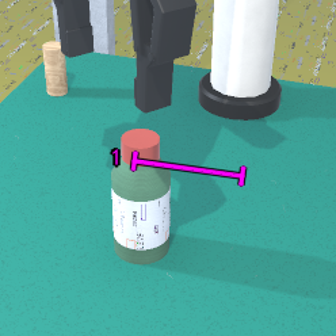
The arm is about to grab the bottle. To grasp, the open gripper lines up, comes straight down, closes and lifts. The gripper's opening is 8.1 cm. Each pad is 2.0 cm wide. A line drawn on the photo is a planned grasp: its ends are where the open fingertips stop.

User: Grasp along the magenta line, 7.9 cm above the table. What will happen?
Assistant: A finger hits the bottle on the way in.
